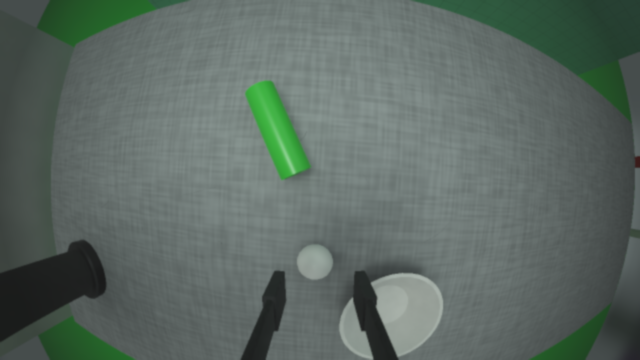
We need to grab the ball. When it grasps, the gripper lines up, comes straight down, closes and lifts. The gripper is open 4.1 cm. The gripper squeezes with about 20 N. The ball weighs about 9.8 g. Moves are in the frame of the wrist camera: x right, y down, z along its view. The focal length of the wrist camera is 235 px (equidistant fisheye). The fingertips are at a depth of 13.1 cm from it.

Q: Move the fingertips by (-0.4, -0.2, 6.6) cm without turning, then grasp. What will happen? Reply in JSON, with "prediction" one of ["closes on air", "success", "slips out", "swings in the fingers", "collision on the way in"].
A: {"prediction": "success"}

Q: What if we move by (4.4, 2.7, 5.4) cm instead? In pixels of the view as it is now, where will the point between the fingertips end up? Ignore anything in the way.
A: (370, 286)

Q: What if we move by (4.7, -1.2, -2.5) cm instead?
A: (411, 282)

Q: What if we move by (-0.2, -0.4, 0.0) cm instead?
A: (316, 281)
